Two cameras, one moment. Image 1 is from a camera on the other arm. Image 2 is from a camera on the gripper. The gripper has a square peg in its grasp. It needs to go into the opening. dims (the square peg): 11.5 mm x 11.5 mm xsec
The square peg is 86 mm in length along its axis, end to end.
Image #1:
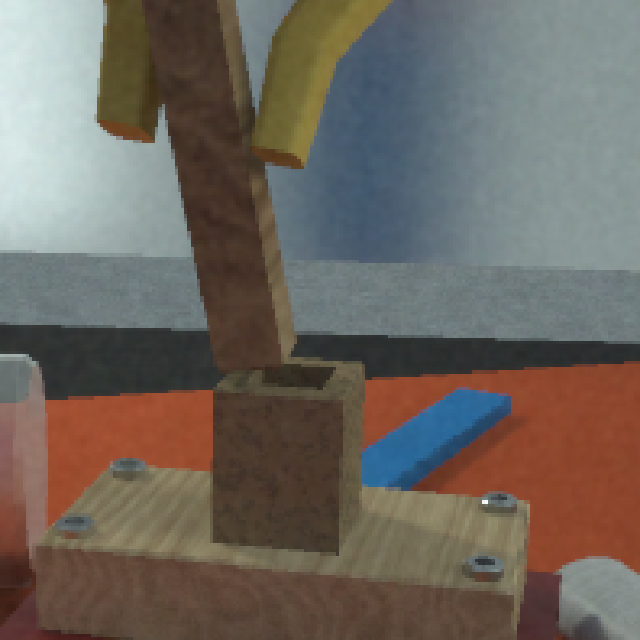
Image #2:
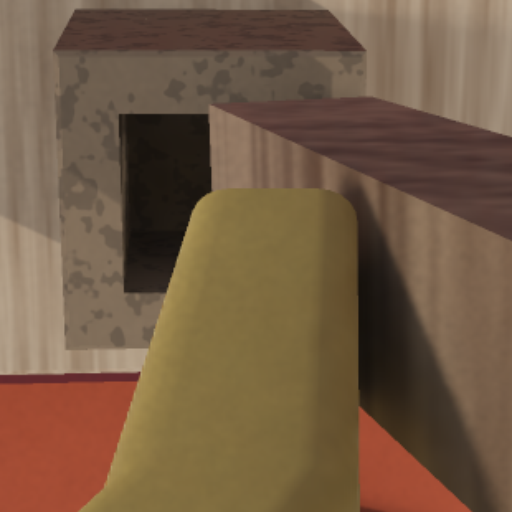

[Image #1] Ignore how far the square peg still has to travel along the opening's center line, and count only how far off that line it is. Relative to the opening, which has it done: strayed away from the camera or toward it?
toward
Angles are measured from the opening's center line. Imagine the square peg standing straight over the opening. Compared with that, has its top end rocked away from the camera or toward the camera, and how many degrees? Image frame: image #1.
Toward the camera, 2 degrees.
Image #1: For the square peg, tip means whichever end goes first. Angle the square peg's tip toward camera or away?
toward
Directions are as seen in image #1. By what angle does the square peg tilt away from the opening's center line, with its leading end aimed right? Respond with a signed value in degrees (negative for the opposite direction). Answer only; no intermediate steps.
11
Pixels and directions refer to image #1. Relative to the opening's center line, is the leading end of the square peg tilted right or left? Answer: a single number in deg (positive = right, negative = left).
11
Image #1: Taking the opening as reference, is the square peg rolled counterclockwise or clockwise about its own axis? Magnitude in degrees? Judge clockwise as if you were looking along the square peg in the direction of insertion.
1° counterclockwise
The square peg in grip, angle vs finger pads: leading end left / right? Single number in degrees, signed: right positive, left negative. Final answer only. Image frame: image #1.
17
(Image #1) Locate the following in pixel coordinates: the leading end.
[258, 360]
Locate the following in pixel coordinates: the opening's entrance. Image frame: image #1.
[291, 375]
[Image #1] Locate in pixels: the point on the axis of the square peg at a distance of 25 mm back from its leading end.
[230, 214]
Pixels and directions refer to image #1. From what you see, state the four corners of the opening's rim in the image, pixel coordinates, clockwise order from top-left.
[262, 361], [336, 367], [322, 389], [244, 383]
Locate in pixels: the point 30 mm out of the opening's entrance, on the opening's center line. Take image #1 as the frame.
[295, 196]
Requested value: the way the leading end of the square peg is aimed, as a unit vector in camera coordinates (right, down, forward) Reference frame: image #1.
[0.16, 0.91, 0.37]
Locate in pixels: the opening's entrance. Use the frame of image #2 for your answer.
[213, 204]
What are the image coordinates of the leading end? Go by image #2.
[290, 181]
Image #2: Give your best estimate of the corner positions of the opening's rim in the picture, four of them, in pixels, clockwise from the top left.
[118, 114], [305, 113], [303, 290], [123, 293]
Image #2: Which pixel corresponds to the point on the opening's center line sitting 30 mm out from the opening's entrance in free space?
[229, 335]
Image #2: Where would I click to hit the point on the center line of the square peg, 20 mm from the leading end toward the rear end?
[379, 230]
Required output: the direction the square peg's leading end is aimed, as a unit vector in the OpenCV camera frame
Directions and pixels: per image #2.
[-0.29, -0.22, 0.93]
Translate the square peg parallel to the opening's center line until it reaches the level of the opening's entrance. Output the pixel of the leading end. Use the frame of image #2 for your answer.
[287, 173]
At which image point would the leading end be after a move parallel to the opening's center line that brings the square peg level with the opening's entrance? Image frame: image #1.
[258, 376]
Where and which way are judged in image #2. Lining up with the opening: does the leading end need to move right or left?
Left
